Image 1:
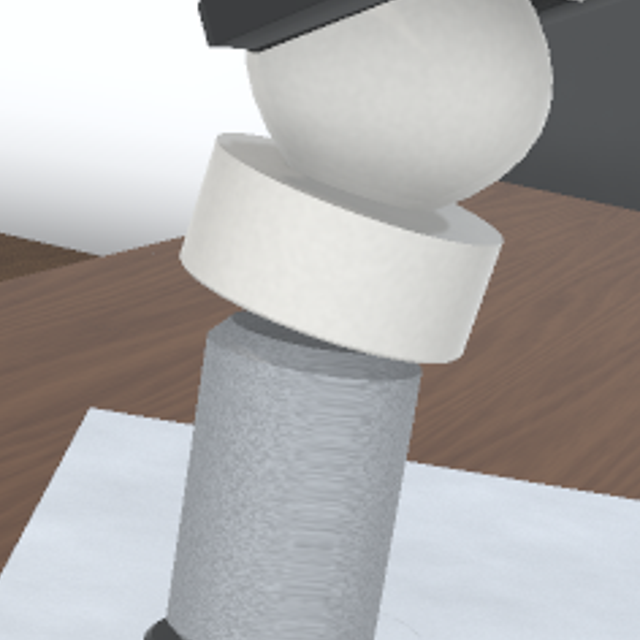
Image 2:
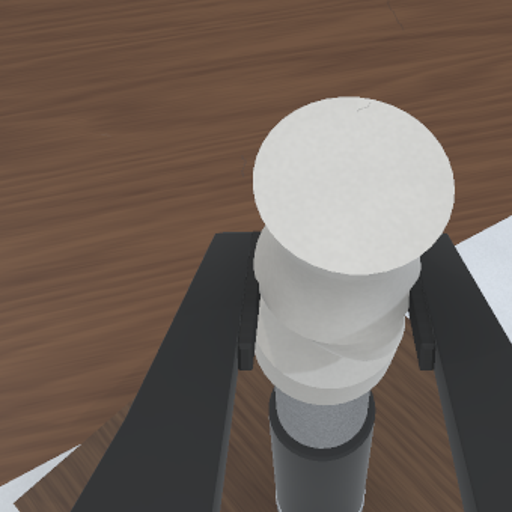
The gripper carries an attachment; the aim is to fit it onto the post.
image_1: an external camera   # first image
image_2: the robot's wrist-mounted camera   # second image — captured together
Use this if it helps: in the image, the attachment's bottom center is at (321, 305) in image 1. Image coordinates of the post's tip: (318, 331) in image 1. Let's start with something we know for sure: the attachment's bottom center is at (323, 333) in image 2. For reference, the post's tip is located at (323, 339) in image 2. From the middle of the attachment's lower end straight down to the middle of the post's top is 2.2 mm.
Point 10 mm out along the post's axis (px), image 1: (337, 215)
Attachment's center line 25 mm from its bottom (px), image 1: (417, 21)
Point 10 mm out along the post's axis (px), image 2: (324, 312)
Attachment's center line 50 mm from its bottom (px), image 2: (349, 204)
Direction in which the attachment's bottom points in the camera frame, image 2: [-0.05, 0.51, 0.86]
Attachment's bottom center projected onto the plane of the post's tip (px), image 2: (323, 339)
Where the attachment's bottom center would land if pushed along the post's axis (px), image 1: (317, 331)

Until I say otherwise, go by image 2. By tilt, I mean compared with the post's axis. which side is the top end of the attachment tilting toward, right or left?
right

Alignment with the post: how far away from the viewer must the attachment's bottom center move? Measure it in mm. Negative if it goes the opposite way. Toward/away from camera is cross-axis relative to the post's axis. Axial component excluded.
0

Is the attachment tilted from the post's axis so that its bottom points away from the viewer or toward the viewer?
Away

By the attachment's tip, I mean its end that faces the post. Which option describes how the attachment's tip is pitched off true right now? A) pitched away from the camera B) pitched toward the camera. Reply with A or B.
A

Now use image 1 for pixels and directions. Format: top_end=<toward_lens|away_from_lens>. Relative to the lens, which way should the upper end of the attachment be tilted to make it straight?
top_end=away_from_lens

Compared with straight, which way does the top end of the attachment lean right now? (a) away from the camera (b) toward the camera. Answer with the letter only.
b
